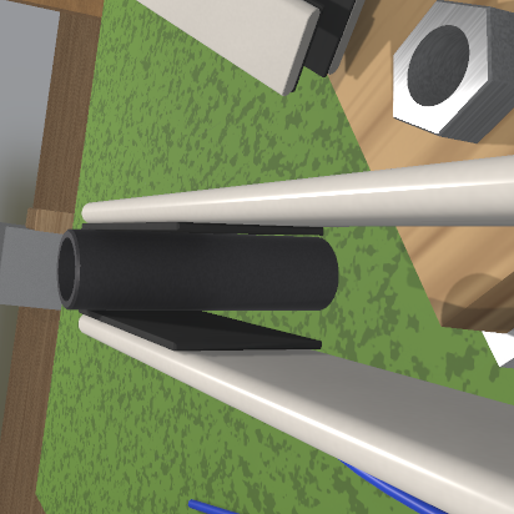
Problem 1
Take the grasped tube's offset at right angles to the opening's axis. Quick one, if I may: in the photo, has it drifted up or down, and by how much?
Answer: Down, 40 mm
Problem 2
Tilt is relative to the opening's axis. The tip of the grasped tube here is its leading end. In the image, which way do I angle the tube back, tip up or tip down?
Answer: Tip down
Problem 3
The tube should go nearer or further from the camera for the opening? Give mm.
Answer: Nearer, 8 mm.
